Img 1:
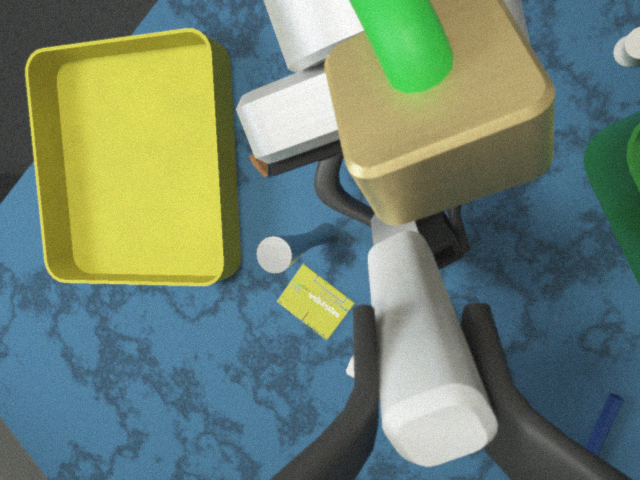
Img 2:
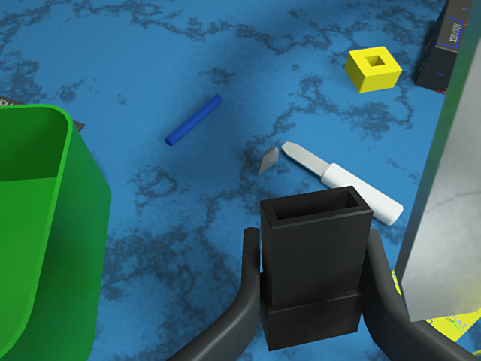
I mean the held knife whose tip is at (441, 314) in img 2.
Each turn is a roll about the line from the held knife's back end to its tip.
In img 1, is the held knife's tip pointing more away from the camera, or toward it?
away
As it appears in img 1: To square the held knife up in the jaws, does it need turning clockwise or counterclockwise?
clockwise
